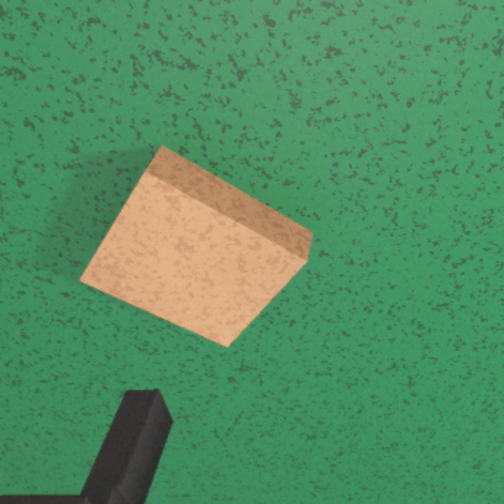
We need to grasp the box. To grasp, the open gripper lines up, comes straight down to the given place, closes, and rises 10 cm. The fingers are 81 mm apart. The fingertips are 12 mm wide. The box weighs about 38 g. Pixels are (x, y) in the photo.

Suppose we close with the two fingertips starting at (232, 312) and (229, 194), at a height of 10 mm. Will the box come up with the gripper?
No.
